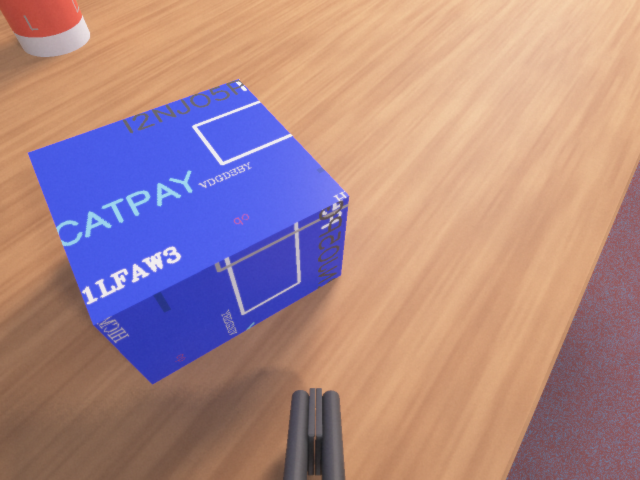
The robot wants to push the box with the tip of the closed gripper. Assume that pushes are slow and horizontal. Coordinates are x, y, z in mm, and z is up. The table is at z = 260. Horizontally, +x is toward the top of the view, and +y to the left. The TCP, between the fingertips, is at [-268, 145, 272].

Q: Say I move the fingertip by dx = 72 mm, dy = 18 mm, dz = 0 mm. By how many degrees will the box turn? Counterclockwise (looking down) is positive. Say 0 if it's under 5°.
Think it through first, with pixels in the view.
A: The push goes from [315, 405] to [278, 250].
In the view, it goes mostly up.
The center of mass is at [198, 219]. Projected to the push's height, it's at [206, 241].
The push's line passes right of the center of mass.
Pushing up, right of the center of mass, turns it counterclockwise.
Answer: 18

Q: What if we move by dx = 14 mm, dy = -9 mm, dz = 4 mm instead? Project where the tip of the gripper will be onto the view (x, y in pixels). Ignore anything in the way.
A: [338, 364]

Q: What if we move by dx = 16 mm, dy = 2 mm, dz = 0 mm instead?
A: [310, 363]

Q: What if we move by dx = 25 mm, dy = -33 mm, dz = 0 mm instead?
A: [394, 344]
